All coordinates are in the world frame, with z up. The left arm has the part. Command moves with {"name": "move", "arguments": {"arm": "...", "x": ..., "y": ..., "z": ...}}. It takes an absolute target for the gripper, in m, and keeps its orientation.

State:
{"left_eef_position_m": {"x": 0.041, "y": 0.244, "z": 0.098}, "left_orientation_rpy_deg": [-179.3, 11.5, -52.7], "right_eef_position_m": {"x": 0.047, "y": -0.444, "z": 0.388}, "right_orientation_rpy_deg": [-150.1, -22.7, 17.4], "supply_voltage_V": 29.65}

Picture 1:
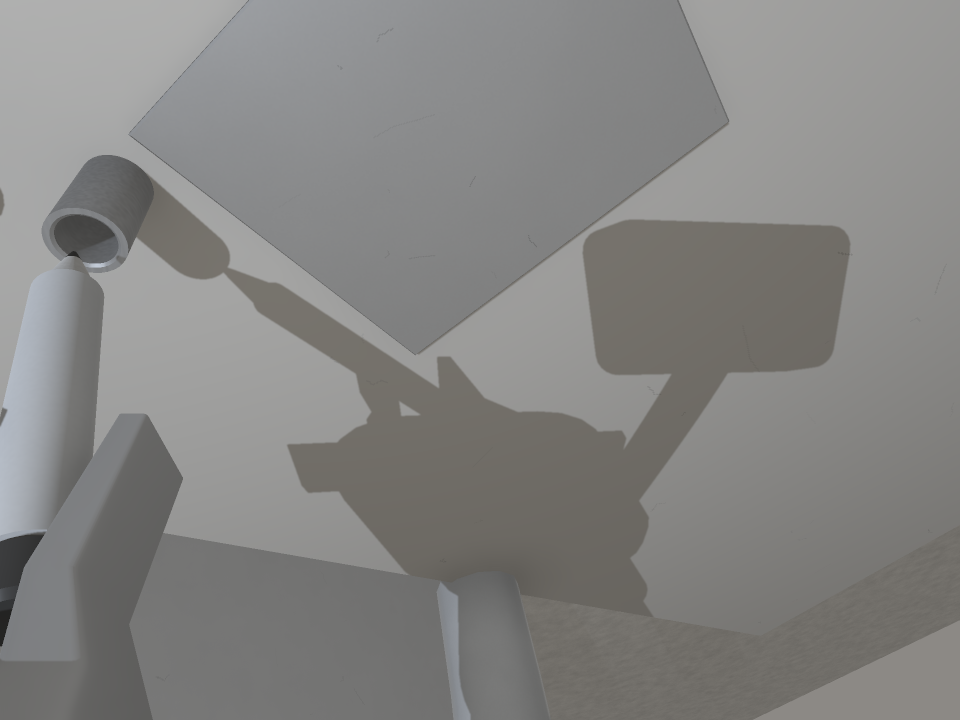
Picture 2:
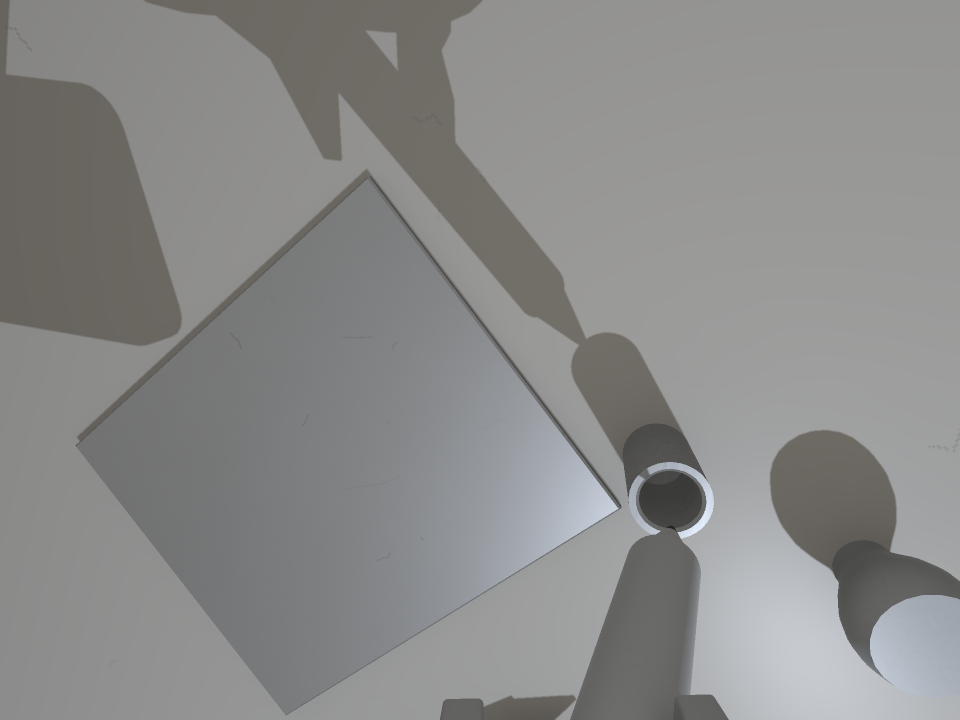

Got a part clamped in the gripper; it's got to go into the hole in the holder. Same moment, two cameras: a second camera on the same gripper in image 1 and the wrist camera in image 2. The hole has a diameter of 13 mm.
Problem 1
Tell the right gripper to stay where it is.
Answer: {"name": "move", "arguments": {"arm": "right", "x": 0.047, "y": -0.444, "z": 0.388}}
